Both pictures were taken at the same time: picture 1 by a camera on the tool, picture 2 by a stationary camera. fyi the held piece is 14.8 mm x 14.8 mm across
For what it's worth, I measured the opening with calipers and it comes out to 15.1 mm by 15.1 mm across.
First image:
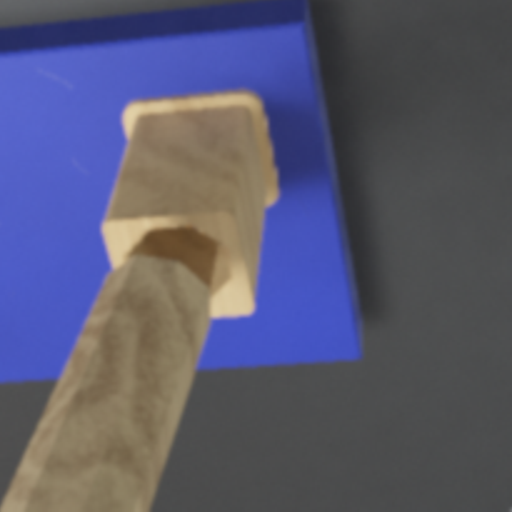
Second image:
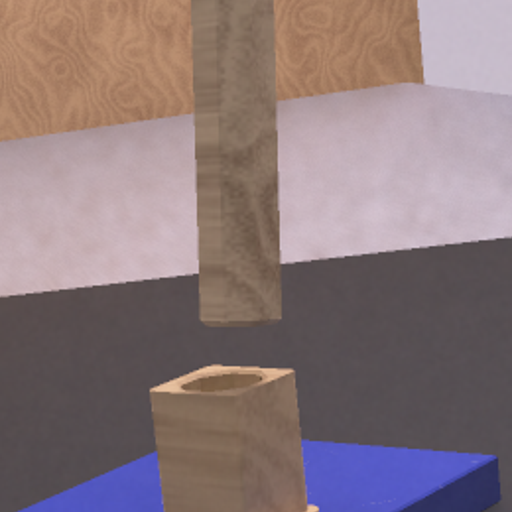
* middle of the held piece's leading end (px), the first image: [162, 291]
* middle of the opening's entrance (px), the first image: [179, 268]
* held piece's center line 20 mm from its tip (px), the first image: [116, 408]
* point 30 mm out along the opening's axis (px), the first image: [145, 435]
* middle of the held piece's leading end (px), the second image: [241, 324]
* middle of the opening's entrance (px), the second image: [221, 380]
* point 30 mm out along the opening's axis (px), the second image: [204, 222]
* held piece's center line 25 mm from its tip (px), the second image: [237, 187]
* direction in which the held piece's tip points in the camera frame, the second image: [0.04, 0.99, 0.11]
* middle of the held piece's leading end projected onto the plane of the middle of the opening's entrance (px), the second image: [247, 382]
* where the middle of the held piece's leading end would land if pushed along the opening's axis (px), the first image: [173, 237]
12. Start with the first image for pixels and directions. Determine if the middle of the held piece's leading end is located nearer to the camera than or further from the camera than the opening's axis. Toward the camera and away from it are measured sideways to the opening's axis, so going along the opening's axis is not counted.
nearer
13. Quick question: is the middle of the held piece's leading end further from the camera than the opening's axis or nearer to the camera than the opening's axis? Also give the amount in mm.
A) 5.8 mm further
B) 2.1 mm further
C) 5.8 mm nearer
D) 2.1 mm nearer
C
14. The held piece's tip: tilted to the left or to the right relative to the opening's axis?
right
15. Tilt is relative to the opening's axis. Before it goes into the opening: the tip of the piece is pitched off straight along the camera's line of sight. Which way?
Toward the lens
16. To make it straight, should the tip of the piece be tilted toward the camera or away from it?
The tip should be tilted 3° away from the camera.
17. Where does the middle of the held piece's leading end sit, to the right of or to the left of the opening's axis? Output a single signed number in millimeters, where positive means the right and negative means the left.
-1.8
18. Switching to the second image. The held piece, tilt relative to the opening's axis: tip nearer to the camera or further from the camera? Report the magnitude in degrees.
7° nearer
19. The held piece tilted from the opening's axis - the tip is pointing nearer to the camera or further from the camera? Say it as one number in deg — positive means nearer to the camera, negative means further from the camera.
7
